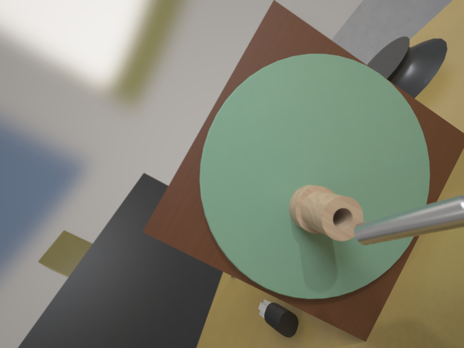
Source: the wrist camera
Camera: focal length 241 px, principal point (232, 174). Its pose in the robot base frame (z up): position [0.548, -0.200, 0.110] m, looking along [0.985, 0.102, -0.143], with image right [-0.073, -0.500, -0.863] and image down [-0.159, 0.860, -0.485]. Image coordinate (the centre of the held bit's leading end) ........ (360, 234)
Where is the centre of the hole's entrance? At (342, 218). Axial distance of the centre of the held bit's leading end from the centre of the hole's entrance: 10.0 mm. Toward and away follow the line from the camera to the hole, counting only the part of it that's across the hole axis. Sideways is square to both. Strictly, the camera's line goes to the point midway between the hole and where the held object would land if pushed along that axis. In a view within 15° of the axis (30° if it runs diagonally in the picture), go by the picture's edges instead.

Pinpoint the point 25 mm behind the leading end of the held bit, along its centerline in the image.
(460, 211)
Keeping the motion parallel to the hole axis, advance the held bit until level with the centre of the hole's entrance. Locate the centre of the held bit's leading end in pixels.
(340, 226)
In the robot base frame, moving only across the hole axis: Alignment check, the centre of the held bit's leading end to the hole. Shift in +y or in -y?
-y
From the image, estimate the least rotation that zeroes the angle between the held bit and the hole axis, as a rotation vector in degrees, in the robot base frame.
[0, 1, -30]
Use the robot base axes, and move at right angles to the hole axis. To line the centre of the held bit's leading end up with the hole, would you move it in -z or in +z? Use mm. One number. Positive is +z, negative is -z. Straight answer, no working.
0
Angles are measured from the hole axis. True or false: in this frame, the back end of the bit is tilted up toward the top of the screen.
True
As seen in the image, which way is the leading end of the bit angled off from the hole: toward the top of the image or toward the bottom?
bottom
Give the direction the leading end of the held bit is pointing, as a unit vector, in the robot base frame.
[0.78, 0.62, 0.02]
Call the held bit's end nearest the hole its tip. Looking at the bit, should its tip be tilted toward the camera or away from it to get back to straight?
away
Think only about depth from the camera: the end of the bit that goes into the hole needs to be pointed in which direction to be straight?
Away from the camera
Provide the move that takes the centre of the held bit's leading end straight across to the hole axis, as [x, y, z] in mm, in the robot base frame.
[0.4, -2.6, 0.5]
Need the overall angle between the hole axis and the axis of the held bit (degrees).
30 degrees
